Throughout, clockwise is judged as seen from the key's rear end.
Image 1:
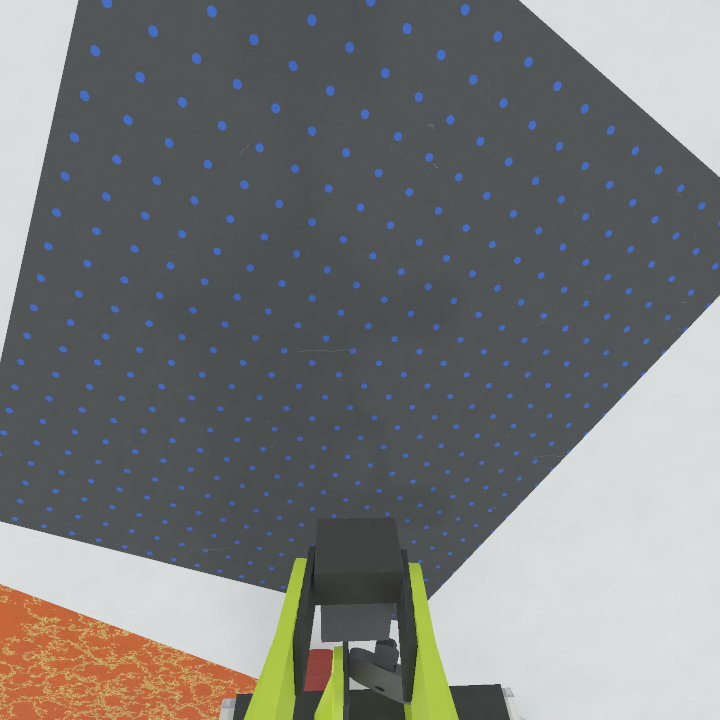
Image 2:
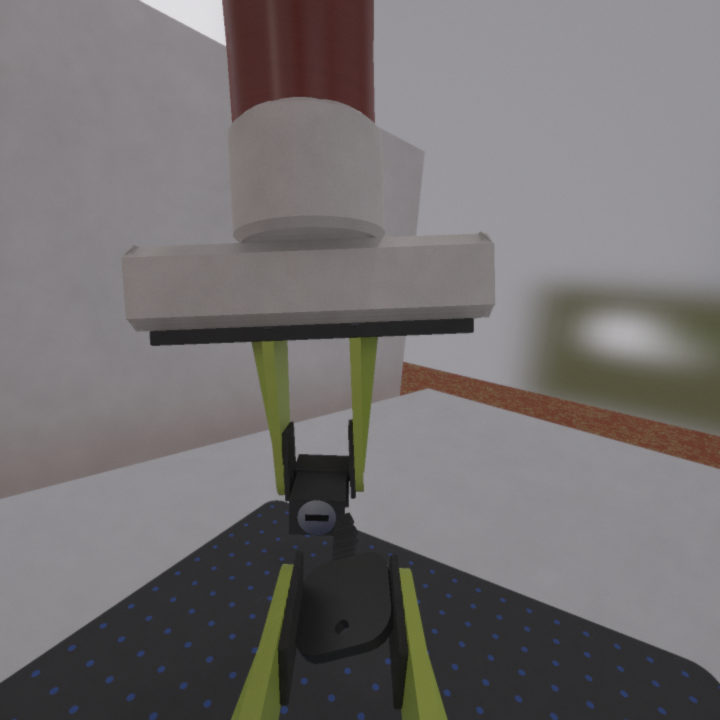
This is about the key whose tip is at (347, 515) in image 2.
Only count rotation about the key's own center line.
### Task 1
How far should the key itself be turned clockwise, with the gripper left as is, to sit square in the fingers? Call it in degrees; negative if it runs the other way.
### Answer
22

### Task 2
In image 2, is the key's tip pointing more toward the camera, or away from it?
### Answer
away

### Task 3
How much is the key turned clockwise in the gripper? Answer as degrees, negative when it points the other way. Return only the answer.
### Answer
-22
